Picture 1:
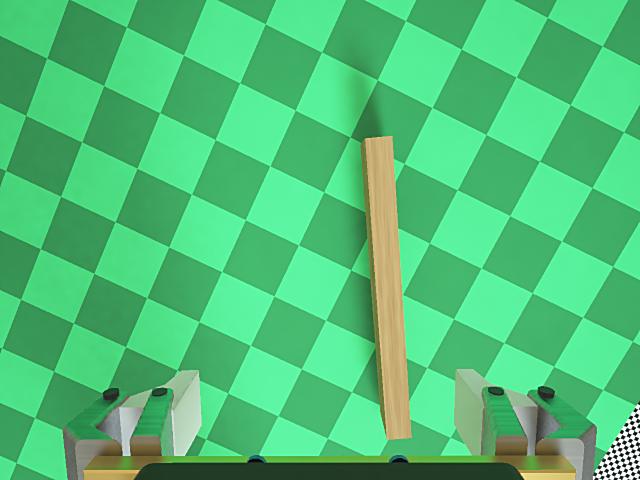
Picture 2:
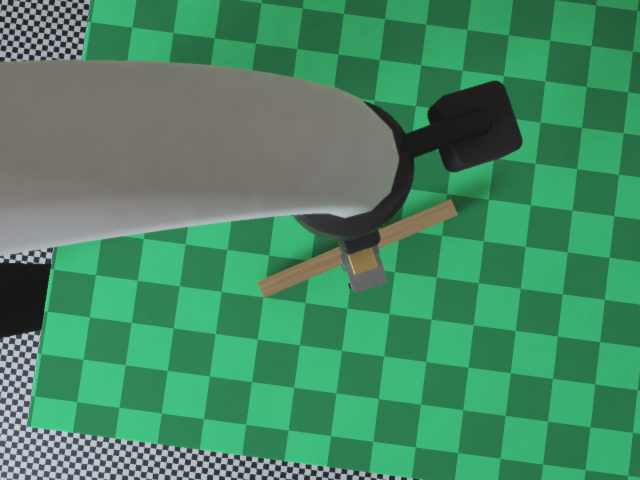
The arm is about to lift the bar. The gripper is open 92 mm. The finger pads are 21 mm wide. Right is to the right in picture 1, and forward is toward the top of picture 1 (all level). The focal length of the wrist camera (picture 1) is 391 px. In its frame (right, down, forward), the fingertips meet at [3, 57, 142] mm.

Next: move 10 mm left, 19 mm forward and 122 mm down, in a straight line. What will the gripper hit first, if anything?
The bar
